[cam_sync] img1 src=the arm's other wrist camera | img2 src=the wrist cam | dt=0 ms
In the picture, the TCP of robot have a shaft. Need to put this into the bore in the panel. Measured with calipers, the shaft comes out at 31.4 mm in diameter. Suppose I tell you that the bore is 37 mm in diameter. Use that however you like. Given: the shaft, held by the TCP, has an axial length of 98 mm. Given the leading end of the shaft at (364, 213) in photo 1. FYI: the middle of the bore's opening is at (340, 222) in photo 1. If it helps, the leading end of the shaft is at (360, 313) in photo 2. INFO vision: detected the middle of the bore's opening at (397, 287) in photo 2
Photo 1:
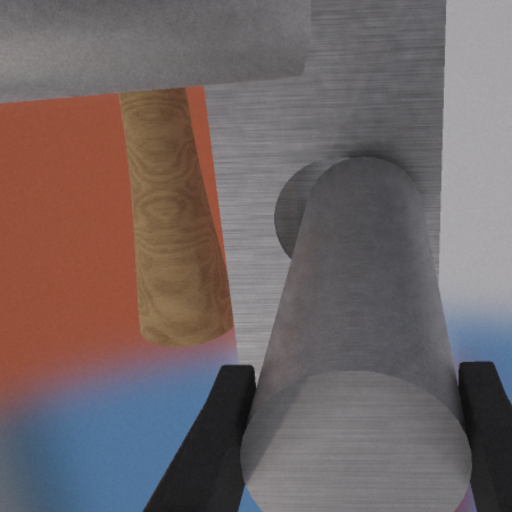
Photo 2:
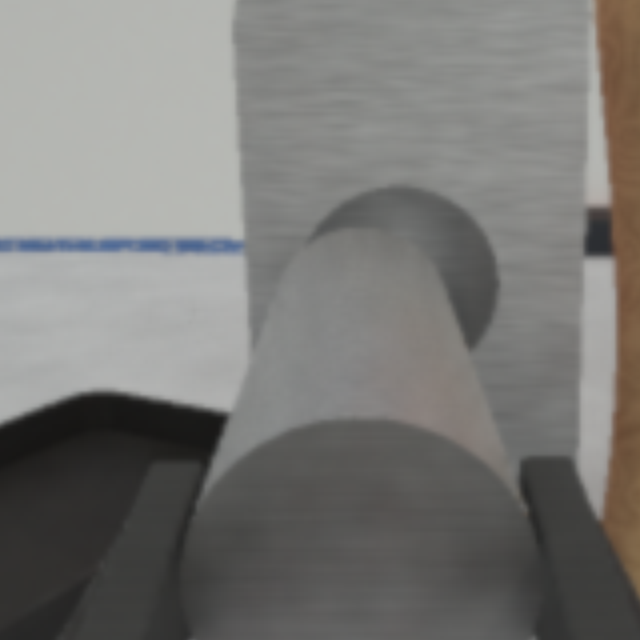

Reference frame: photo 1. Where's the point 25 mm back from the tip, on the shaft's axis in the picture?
(362, 250)
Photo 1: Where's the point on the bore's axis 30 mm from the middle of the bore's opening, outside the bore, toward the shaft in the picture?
(334, 267)
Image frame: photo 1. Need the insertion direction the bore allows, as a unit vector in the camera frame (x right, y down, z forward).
[0.06, -0.43, 0.90]
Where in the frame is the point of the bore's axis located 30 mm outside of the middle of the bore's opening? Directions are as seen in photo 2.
(404, 330)
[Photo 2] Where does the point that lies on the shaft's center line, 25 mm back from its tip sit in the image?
(360, 351)
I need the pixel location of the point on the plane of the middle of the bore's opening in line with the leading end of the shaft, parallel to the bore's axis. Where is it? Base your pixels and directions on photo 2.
(360, 308)
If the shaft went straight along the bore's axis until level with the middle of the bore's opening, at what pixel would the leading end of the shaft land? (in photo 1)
(364, 208)
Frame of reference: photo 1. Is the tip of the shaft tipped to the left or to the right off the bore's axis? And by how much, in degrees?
0°
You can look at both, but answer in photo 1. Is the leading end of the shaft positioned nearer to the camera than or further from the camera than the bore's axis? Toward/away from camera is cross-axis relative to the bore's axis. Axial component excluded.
nearer
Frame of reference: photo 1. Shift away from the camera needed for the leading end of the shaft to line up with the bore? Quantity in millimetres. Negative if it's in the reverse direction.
4.5
